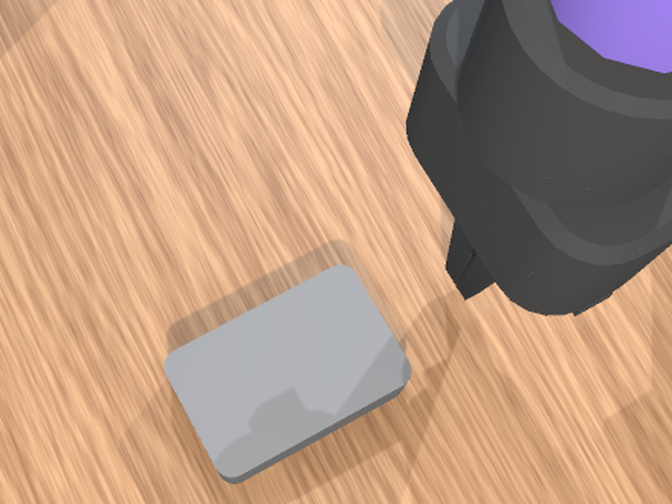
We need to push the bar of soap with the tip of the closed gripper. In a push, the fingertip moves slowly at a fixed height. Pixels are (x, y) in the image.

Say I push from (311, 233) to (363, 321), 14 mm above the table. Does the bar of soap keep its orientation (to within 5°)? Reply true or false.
false
